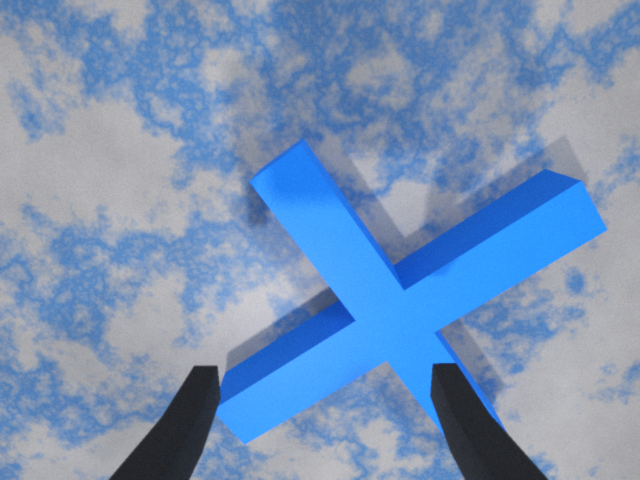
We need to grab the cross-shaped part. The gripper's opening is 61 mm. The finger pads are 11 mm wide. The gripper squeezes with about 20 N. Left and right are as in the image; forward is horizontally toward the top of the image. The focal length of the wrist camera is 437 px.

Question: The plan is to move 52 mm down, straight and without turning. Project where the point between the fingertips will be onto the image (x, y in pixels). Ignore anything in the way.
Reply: [324, 301]

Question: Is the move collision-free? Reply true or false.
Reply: false
